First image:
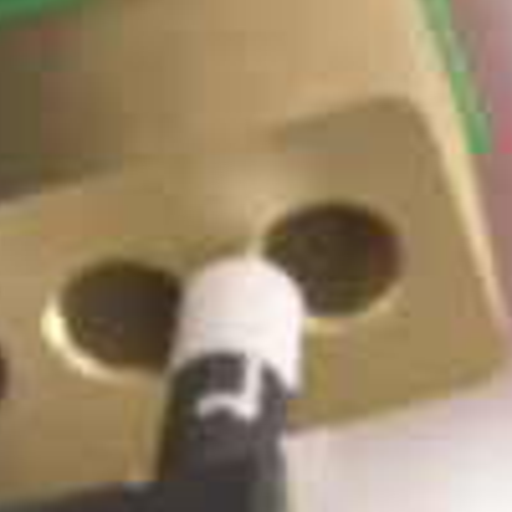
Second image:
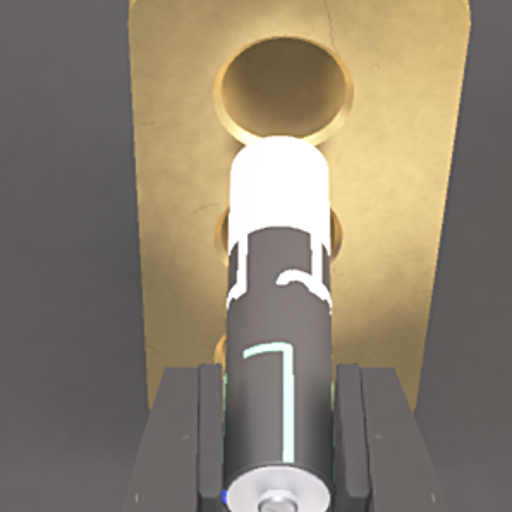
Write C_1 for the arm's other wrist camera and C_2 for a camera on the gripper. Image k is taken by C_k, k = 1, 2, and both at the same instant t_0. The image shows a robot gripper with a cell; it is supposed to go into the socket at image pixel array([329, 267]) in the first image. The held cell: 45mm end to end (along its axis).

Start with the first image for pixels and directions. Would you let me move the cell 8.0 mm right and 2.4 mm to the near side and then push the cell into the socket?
No. Tilt the cell's tail end 3 degrees right, pivoting on its tip. Then make that move, and push it straight in.
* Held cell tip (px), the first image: [241, 303]
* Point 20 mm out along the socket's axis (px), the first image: [336, 404]
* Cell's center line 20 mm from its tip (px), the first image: [222, 445]
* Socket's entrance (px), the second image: [283, 95]
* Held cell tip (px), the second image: [279, 171]
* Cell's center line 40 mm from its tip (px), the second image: [278, 464]
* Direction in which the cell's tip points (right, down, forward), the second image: [0.03, -0.79, 0.61]
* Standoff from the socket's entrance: 2.2 mm
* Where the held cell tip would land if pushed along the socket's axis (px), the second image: [279, 159]
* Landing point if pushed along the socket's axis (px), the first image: [241, 290]
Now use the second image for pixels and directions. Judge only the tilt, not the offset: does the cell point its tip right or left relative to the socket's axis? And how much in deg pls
Right, 1 degree
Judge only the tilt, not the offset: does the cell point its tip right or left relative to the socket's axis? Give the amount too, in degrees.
Right, 1 degree
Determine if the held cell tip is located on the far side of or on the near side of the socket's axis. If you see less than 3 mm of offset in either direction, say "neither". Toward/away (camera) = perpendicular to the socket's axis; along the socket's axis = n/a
Far side
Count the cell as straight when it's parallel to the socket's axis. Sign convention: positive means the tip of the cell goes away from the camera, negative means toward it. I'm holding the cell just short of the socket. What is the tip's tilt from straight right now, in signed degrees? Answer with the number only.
-3
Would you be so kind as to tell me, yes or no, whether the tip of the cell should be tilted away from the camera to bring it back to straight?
Yes
